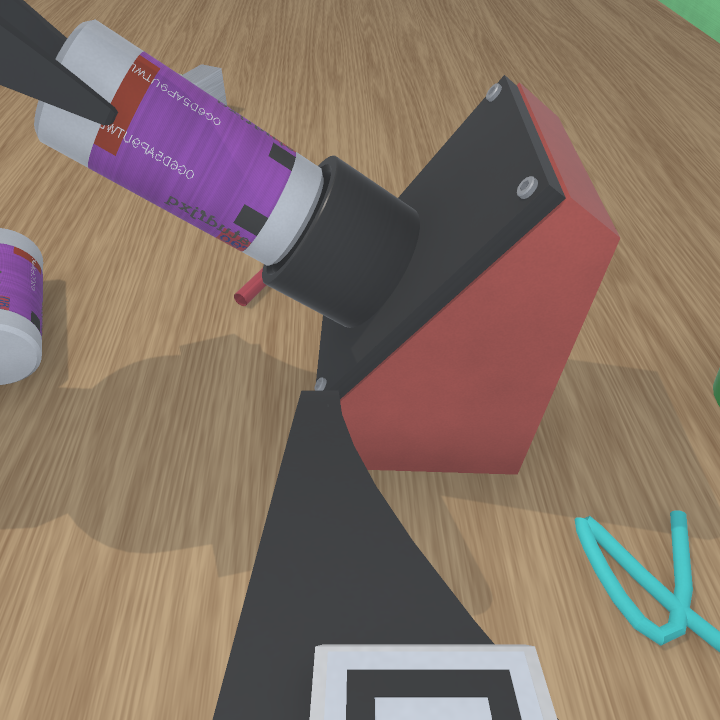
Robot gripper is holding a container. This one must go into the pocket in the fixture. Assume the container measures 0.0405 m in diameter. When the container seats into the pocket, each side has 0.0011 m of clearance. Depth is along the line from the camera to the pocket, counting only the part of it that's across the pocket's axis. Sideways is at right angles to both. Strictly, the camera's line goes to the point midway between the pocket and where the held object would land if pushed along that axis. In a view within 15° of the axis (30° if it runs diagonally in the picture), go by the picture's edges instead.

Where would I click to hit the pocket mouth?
[297, 219]

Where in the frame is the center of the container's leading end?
[296, 219]

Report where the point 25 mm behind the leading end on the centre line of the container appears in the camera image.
[235, 182]

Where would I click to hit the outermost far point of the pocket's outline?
[287, 214]

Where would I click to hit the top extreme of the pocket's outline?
[325, 168]

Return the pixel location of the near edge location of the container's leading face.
[306, 225]

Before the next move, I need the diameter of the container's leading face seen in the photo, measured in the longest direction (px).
100

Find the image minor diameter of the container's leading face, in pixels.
21

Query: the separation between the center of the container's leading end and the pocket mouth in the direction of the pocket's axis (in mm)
0.2

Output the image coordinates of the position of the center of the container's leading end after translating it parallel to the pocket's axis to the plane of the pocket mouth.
[297, 219]

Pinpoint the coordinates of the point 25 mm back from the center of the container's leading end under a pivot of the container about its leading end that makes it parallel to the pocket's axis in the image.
[235, 182]
